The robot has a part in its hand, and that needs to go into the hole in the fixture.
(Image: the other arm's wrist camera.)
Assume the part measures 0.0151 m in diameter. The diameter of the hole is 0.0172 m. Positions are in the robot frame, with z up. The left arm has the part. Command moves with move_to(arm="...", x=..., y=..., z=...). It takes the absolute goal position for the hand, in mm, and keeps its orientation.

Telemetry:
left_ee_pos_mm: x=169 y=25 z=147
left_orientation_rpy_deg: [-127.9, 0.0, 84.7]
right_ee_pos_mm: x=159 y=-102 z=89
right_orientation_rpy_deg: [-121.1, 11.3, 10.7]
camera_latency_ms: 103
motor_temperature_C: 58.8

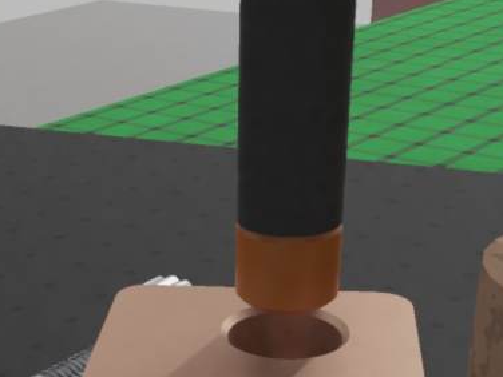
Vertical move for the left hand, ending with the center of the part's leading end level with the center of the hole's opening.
move_to(arm="left", x=169, y=25, z=141)
